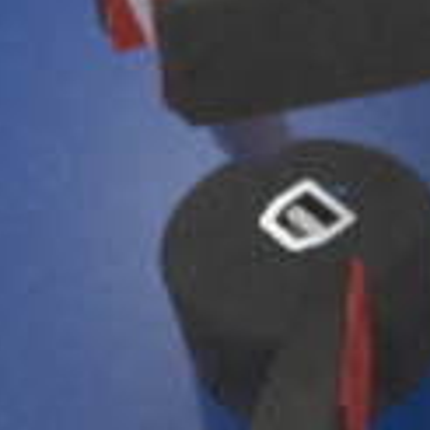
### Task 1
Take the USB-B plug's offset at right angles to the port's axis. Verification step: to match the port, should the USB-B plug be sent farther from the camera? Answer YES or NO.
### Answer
YES
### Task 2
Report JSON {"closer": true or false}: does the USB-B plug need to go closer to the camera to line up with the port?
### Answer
{"closer": false}
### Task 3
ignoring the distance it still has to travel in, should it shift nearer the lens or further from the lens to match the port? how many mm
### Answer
further from the lens, 3.6 mm
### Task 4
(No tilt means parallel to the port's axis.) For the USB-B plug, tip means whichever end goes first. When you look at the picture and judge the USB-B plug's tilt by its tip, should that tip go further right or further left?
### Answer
The tip should go further left.
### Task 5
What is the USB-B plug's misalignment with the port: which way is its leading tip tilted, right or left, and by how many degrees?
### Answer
Right, 9 degrees
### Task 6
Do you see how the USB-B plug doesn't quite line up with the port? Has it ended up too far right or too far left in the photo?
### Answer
It's ended up too far left.
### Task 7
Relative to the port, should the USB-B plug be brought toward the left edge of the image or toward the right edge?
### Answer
It should be brought toward the right edge.
